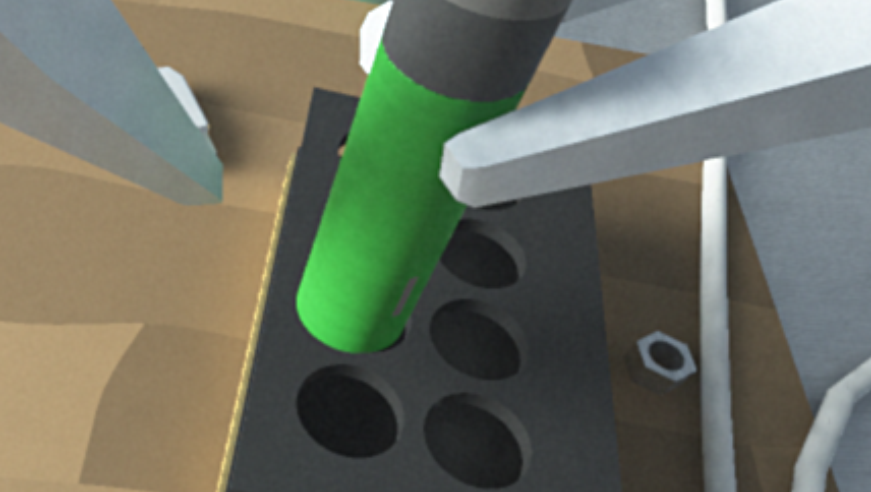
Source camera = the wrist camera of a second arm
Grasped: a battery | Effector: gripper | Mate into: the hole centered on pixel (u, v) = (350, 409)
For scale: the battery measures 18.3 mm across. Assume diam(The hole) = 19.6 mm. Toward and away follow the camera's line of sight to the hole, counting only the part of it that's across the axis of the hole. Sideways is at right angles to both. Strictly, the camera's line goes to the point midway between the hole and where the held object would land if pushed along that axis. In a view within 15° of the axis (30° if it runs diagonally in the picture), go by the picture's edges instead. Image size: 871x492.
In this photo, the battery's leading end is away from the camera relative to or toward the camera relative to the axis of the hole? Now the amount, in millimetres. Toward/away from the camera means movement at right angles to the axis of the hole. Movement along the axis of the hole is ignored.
away, 7 mm

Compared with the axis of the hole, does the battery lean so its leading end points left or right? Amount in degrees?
0°

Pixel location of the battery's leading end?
(350, 309)

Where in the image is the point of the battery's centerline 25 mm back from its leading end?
(395, 200)

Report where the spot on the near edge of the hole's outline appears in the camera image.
(331, 452)

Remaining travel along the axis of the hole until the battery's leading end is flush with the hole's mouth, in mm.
17 mm

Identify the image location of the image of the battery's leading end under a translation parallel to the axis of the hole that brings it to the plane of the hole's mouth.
(326, 366)
